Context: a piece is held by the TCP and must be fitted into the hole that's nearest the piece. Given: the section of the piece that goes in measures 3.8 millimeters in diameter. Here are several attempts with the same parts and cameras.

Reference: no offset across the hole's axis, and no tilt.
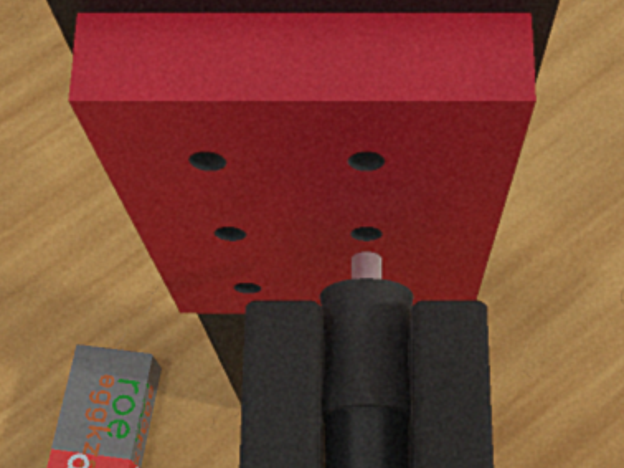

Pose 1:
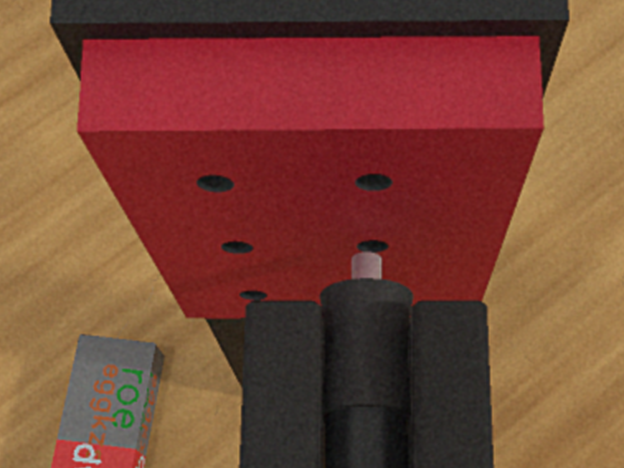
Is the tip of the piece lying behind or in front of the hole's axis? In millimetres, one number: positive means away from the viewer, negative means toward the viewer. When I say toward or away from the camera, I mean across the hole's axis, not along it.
-1
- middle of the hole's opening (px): (372, 246)

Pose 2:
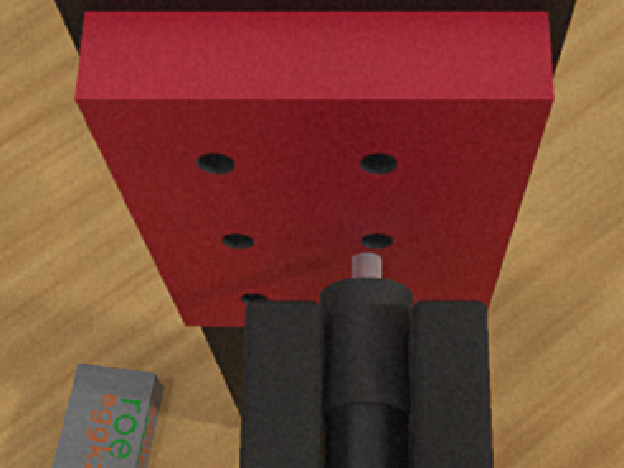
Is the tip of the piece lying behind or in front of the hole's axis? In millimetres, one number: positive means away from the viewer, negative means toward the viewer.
2
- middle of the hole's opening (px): (377, 241)

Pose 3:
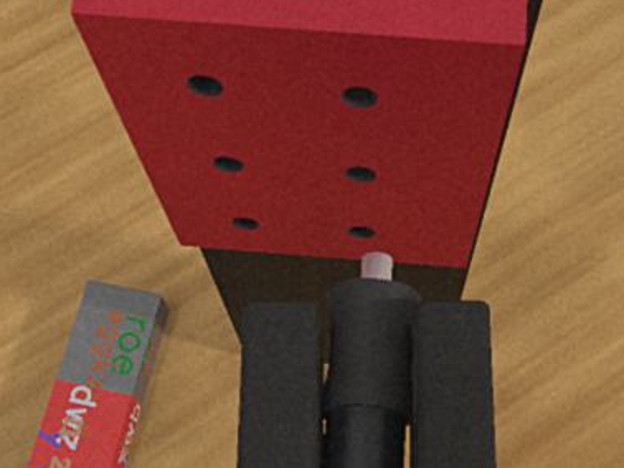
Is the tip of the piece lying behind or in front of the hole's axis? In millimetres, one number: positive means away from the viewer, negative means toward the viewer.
0
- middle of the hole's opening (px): (360, 174)
